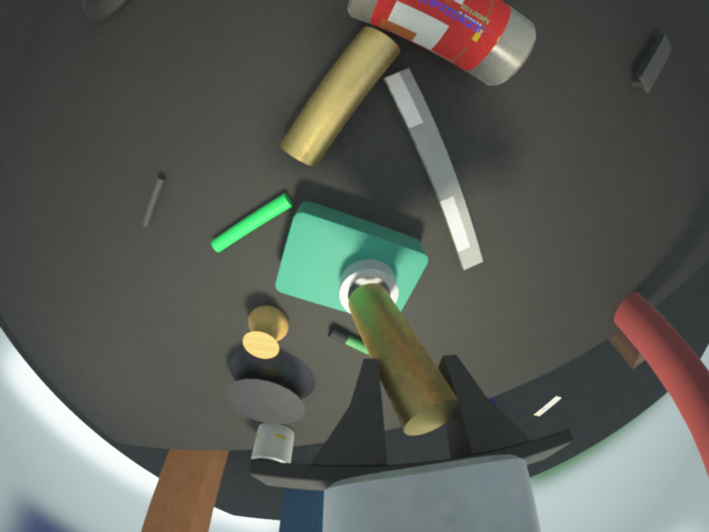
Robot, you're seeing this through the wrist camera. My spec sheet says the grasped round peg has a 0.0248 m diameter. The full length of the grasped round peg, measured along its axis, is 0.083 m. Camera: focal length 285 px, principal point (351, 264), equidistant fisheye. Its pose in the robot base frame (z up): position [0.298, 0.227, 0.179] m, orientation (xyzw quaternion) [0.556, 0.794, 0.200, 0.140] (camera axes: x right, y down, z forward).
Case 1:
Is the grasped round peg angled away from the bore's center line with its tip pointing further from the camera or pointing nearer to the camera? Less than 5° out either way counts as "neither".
neither
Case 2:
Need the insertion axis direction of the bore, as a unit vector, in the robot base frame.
[0.00, 0.00, -1.00]
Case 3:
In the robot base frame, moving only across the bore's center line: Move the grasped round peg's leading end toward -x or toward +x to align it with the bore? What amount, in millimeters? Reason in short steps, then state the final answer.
Move to the right ≈ 0.8 mm, along [-0.44, 0.90, 0.00]
Move further from the camera ≈ -0.5 mm, along [0.90, 0.44, 0.00]
x: 0.8 × -0.44 + -0.5 × 0.9 = -0.8 mm
=> 0.8 mm -x
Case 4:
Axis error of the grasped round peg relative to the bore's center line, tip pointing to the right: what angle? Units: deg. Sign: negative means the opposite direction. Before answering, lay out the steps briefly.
Tip at (368, 300)
50 mm back along its center line: (401, 361)
If it were straight, that would be at (373, 363)
The difference has a component of 28.5 px to the right
At about 2.18 px/mm, that's 28.5 / 2.18 = 13.1 mm
Its tail end leans asin(13.1 / 50) = 15° that way, so its tip points to the left
=> -15
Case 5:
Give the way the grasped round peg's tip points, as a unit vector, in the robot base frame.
[0.08, -0.25, -0.96]
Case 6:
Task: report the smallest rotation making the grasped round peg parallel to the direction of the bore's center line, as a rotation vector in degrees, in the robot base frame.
[15, 4, 0]
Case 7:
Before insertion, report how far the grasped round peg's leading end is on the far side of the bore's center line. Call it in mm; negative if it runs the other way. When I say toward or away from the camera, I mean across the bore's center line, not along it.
0.5
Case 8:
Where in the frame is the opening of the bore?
(369, 295)
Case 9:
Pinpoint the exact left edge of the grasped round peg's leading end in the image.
(348, 305)
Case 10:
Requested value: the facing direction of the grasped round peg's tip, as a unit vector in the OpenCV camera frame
[-0.26, -0.47, 0.84]
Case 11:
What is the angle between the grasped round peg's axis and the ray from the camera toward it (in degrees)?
41
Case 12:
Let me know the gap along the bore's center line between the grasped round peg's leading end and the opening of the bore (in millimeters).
4.6
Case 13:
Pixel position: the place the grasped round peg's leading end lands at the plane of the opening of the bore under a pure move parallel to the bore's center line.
(367, 296)
